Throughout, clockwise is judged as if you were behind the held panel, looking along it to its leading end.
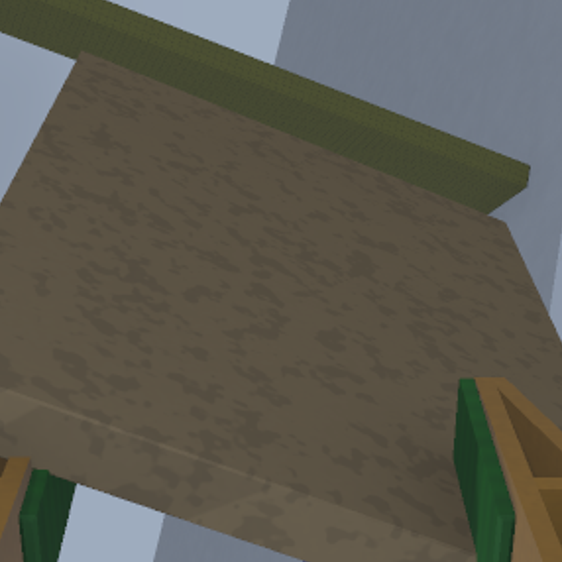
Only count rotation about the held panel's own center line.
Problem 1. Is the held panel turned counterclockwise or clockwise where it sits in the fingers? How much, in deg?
Clockwise, 23°

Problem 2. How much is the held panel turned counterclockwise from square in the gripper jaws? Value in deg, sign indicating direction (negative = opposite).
-23
